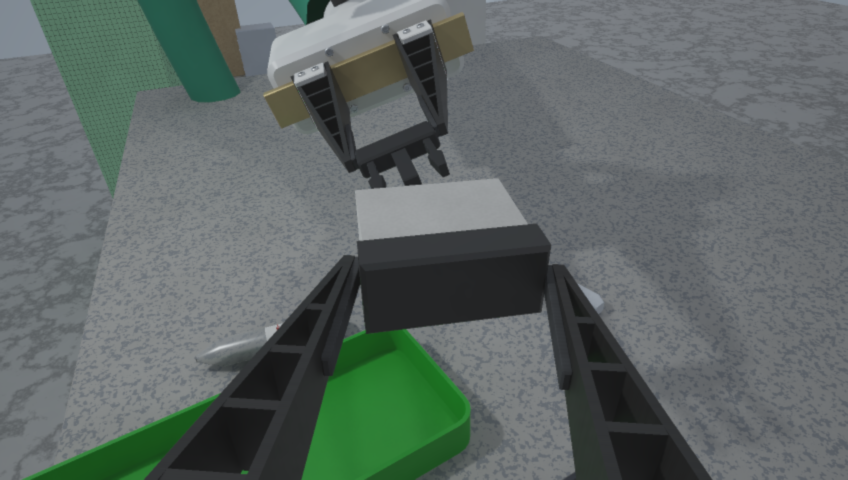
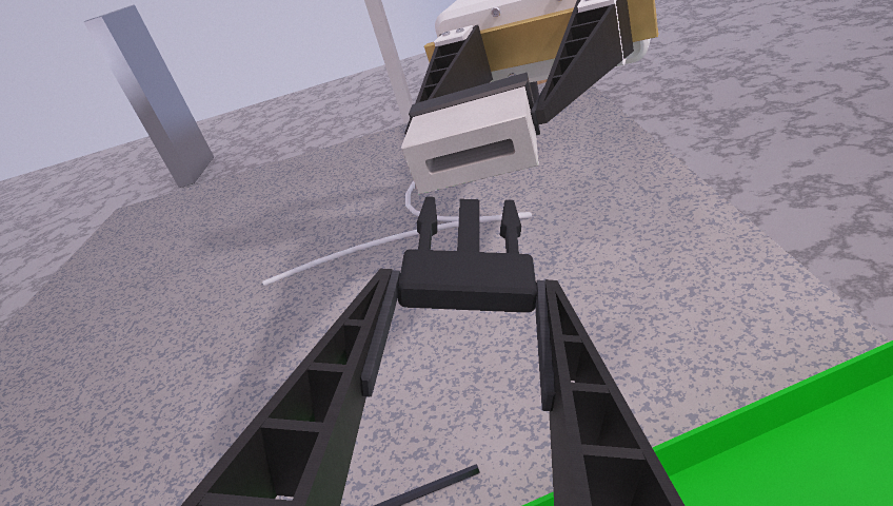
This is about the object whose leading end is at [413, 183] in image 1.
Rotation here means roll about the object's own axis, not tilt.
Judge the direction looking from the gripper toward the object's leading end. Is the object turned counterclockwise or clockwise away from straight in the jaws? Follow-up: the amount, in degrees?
0°

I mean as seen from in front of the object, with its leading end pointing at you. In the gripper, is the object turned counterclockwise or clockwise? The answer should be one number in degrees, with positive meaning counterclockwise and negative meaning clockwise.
0

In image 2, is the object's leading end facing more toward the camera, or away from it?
Away
